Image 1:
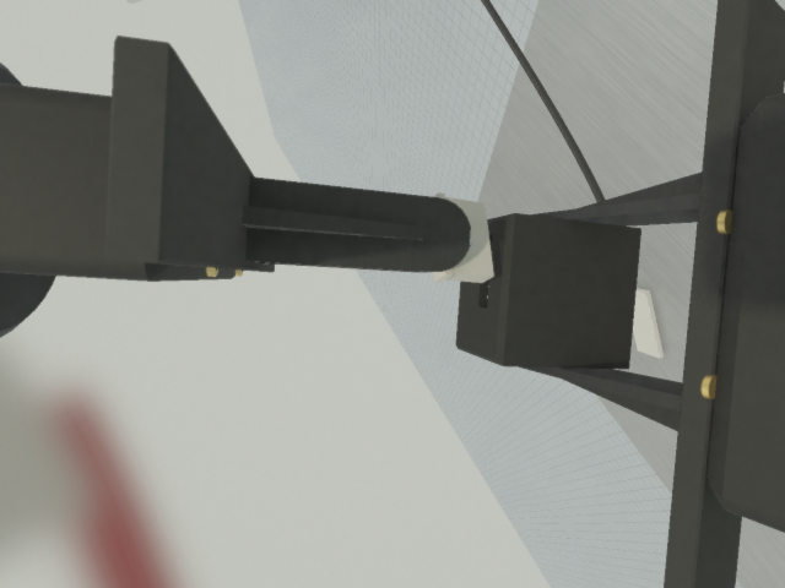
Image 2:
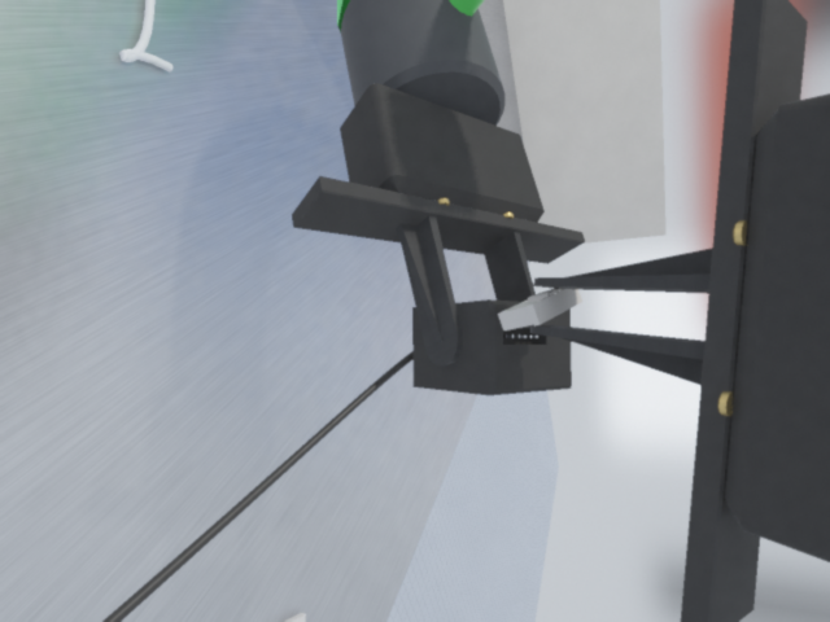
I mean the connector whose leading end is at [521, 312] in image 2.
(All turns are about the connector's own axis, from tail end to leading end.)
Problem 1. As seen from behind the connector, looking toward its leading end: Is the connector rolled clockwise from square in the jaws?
no
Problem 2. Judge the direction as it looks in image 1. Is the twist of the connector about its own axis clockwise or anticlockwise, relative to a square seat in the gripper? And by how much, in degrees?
anticlockwise, 20°
